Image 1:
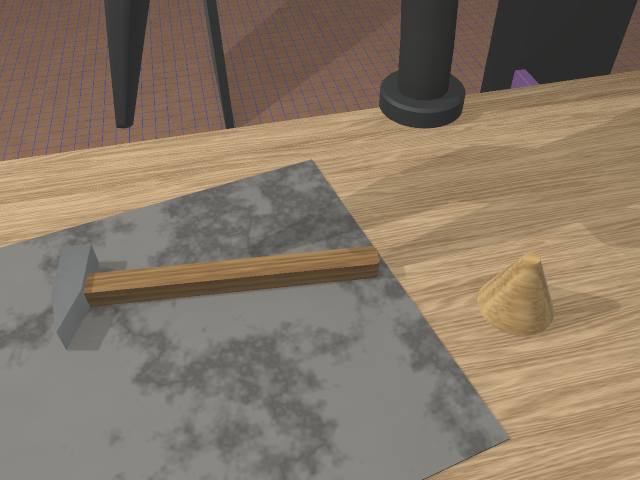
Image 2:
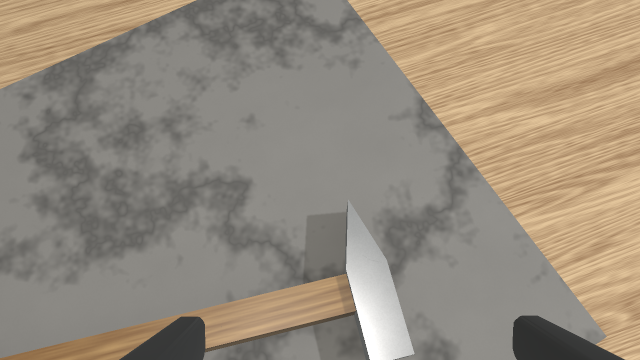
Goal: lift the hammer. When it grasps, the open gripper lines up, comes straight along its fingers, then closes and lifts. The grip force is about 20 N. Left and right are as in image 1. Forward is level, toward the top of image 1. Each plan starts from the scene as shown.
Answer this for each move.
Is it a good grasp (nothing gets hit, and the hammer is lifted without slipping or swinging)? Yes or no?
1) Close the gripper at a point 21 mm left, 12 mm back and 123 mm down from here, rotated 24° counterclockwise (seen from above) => Yes
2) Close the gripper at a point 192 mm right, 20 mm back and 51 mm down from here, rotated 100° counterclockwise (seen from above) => No
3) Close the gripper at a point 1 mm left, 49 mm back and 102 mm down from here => No
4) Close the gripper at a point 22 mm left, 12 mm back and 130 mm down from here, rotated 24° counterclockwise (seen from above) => Yes
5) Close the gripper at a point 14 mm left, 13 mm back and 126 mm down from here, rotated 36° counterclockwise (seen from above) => Yes
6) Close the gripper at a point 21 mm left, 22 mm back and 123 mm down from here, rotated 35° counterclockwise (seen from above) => Yes
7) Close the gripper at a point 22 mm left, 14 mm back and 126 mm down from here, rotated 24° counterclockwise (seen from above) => Yes
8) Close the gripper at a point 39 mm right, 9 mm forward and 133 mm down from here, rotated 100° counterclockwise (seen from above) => No
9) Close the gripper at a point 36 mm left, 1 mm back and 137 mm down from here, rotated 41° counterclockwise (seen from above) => No
